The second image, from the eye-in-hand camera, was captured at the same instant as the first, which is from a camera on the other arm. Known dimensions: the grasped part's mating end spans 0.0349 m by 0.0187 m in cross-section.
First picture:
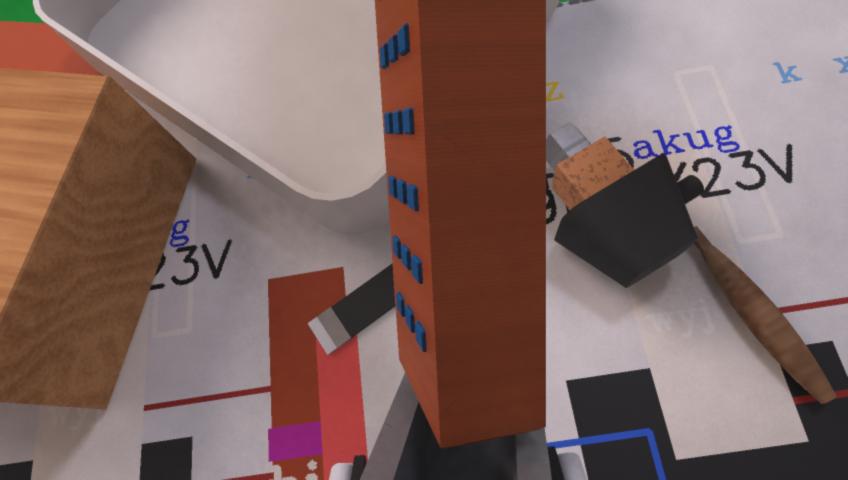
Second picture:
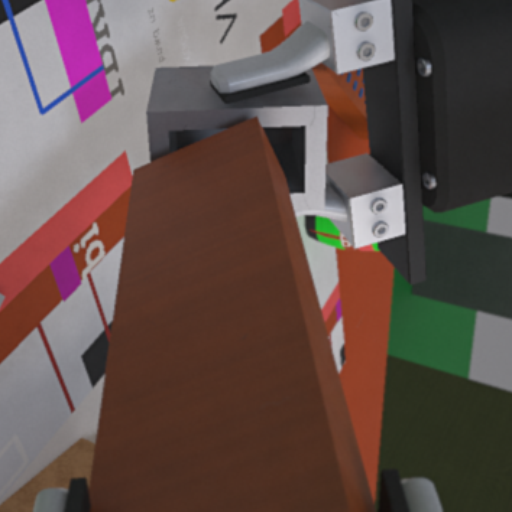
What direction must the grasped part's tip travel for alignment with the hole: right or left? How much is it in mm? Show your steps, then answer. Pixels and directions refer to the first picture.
Tip at (462, 392), hole at (462, 430)
Gap along the axis ≈ 3.8 mm
Pushed straight in, it lands at (462, 409)
Its miss has a component of 1.0 px right
Scale that way ≈ 5.18 px/mm
Offset = 1.0 / 5.18 = 0.2 mm
So: 0.2 mm left
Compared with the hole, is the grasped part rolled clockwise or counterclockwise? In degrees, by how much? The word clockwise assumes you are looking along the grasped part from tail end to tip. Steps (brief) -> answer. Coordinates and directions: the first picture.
Across its tip, its midline runs from (421, 399) to (501, 385)
Matched to the hole, that would run from (420, 391) to (505, 393)
So it's rolled about 23° counterclockwise
So: 23 deg counterclockwise
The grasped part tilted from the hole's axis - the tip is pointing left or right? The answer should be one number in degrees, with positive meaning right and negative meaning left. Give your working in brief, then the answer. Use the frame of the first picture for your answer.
Tip at (462, 392)
50 mm back along its center line: (452, 137)
If it were straight, that would be at (458, 136)
The difference has a component of 5.8 px left
At about 5.59 px/mm, that's 5.8 / 5.59 = 1.0 mm
Its tail end leans asin(1.0 / 50) = 1° that way, so its tip points right
So: +1
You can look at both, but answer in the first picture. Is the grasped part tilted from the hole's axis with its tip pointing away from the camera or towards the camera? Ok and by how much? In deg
1 deg away
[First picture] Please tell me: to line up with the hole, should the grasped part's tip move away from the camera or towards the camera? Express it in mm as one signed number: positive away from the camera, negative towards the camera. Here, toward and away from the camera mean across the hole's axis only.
-7.6
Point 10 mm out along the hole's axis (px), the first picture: (461, 381)
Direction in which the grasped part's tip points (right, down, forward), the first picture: [0.05, 0.97, 0.22]
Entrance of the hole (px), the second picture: (237, 162)
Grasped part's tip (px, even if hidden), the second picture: (209, 171)
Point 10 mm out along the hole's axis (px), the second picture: (239, 178)
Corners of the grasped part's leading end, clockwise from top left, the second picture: (138, 169), (254, 119), (280, 172), (166, 220)
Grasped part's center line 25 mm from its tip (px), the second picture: (212, 218)
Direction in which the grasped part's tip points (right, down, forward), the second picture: [-0.02, -0.44, 0.90]
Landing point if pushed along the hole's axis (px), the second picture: (209, 165)
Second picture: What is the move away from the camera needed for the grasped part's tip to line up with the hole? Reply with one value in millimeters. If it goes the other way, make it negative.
-0.4
